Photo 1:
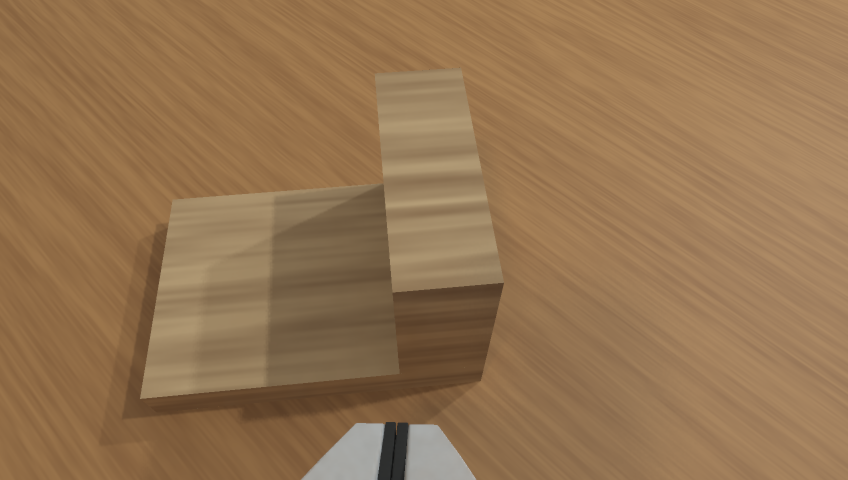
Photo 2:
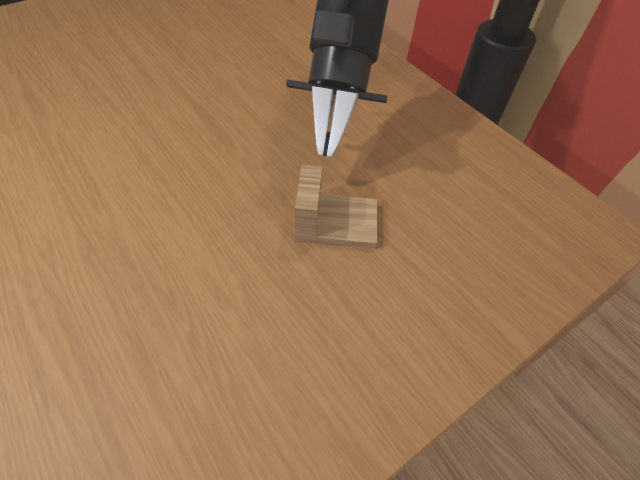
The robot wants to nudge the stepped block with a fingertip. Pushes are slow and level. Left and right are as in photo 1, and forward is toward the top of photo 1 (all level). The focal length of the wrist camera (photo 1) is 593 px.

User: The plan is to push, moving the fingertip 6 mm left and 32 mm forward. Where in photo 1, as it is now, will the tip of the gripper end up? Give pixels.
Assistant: (373, 273)

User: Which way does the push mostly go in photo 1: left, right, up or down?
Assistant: up

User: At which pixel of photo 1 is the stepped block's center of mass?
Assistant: (369, 255)

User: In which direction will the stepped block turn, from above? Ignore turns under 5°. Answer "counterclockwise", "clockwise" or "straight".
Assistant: straight

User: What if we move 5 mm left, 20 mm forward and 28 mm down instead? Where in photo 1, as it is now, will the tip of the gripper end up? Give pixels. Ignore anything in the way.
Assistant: (382, 380)

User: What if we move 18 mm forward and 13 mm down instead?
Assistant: (401, 364)

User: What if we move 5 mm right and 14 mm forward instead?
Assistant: (425, 360)

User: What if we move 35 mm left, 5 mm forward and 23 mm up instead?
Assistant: (150, 356)

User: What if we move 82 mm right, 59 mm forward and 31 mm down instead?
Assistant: (708, 246)
